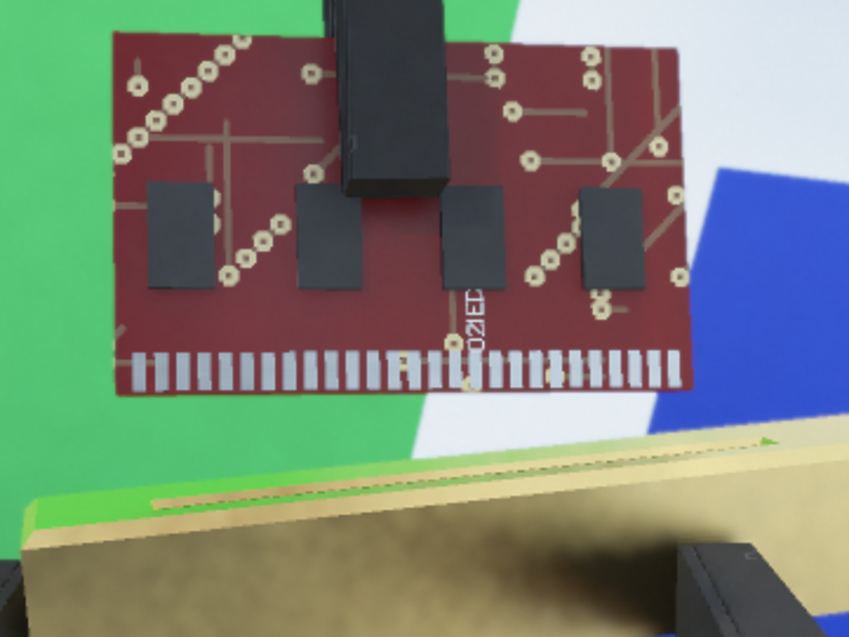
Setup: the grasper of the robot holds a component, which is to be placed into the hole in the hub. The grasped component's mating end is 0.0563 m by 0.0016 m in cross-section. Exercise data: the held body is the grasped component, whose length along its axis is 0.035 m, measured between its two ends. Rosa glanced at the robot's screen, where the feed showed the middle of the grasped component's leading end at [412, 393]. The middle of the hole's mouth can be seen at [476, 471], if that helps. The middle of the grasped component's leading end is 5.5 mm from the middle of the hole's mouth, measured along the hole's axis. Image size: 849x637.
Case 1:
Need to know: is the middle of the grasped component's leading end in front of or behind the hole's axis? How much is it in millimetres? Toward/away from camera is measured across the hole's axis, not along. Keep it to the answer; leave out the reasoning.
Behind, 9.7 mm
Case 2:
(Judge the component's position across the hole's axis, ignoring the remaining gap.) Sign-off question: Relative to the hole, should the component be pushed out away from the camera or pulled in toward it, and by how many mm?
In toward the camera, 9.7 mm
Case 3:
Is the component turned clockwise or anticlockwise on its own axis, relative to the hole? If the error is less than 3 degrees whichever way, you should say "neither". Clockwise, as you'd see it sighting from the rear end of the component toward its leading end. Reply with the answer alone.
Clockwise
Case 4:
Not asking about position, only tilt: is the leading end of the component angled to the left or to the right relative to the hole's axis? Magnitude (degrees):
Left, 0.7 degrees
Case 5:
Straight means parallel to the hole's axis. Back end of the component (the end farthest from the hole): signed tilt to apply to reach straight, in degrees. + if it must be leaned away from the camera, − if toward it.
-17.2°
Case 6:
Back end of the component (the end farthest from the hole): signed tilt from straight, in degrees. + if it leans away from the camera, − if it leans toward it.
17.2°
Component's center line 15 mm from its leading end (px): [407, 240]
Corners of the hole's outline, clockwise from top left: [163, 500], [755, 438], [766, 443], [165, 506]
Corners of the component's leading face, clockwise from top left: [123, 395], [686, 390], [680, 392], [124, 397]
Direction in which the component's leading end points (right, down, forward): [0.03, 1.00, -0.08]
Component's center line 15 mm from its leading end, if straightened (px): [404, 237]
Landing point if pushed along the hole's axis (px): [414, 449]
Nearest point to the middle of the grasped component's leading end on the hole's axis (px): [474, 411]
